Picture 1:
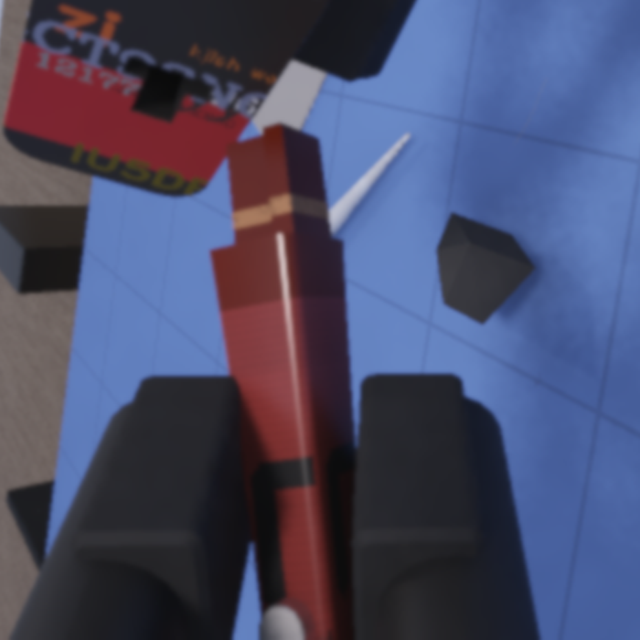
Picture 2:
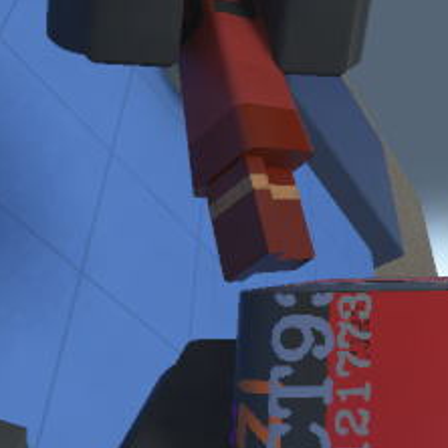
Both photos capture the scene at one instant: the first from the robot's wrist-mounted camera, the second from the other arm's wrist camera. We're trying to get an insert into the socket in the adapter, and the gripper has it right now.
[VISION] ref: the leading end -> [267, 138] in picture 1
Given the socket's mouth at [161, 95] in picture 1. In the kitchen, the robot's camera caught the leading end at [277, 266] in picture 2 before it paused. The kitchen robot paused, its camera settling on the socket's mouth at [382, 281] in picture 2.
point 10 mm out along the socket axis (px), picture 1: [130, 202]
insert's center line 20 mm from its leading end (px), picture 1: [295, 393]
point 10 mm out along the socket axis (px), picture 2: [384, 167]
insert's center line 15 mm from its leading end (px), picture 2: [240, 116]
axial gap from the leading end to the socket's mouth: 1.4 mm
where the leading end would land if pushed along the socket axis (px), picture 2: [276, 283]
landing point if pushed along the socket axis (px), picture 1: [270, 124]
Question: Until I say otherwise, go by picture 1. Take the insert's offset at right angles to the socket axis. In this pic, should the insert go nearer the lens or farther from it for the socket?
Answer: Nearer
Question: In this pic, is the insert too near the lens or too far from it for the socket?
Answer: Too far
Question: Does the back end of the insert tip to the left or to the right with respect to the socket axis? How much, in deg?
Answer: right, 17°
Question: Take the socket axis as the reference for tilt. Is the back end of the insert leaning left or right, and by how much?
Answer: Right, 17°
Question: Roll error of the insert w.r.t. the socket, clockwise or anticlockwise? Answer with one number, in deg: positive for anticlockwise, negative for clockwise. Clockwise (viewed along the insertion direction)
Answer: -38
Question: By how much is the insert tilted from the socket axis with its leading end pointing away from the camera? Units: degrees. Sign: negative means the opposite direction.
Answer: -16
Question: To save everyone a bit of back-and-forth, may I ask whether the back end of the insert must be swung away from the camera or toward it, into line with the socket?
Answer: Toward
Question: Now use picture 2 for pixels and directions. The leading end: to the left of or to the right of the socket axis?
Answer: left
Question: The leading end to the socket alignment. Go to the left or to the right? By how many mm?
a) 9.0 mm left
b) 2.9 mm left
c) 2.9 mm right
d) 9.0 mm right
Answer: d
